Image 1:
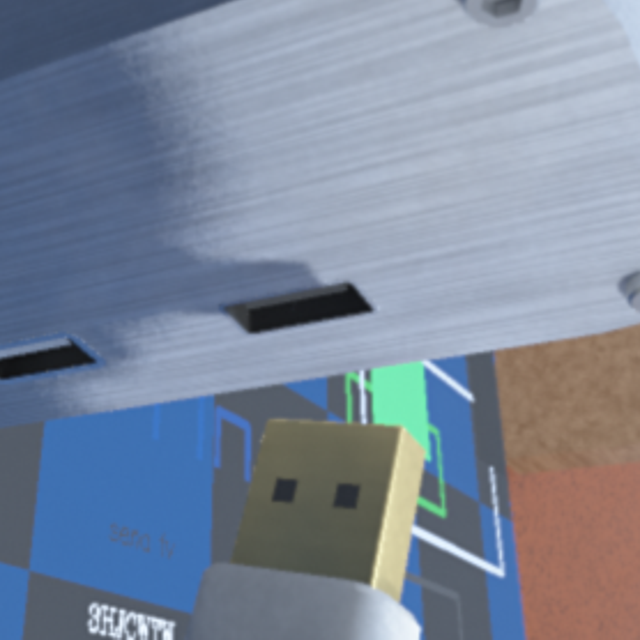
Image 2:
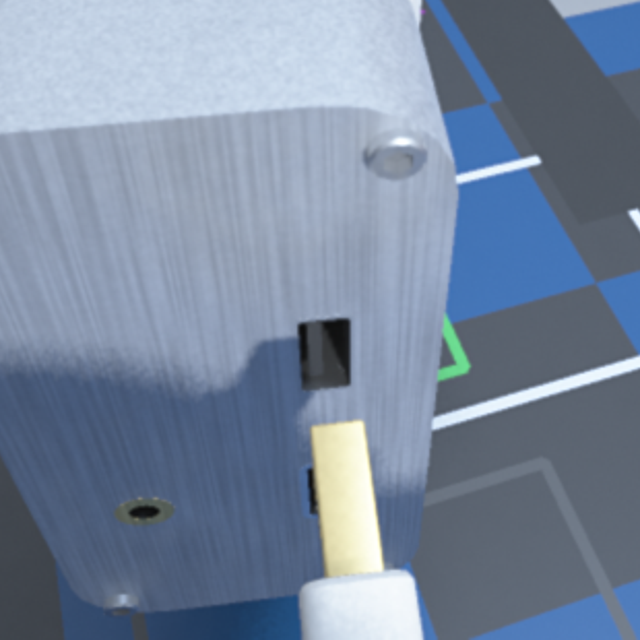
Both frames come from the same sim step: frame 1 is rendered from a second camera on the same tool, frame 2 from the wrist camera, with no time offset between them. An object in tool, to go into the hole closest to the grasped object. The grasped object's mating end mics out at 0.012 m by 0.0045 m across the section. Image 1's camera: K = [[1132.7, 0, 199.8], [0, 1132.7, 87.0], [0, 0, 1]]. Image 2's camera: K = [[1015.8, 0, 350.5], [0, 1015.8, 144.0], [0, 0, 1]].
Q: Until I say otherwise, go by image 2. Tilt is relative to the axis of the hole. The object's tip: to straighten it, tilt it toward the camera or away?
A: Away, by 10°.
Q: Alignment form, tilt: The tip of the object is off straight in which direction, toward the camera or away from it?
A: The tip is off straight by 10° toward the camera.
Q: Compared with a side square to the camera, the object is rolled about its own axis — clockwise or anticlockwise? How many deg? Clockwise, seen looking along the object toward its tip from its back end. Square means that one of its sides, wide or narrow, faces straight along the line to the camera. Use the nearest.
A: 2° clockwise
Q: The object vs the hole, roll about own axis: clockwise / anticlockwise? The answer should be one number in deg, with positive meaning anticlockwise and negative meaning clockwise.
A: 1
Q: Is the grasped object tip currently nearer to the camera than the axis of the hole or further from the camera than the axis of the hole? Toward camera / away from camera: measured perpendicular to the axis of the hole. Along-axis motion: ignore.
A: Nearer
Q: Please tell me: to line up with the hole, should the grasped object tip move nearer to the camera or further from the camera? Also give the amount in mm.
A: 5.2 mm further
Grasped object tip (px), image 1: [344, 433]
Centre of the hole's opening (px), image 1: [297, 308]
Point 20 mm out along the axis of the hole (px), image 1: [278, 539]
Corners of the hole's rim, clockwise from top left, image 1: [220, 306], [350, 280], [376, 311], [248, 334]
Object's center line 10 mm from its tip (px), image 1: [316, 563]
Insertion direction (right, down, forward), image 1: [0.13, -0.74, 0.66]
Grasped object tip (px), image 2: [337, 444]
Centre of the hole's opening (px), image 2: [325, 355]
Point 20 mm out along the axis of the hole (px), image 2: [349, 557]
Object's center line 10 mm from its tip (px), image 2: [351, 565]
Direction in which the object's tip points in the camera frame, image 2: [-0.13, -0.83, 0.55]
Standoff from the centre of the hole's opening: 12.2 mm
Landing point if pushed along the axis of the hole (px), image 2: [322, 326]
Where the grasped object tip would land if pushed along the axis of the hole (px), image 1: [351, 297]
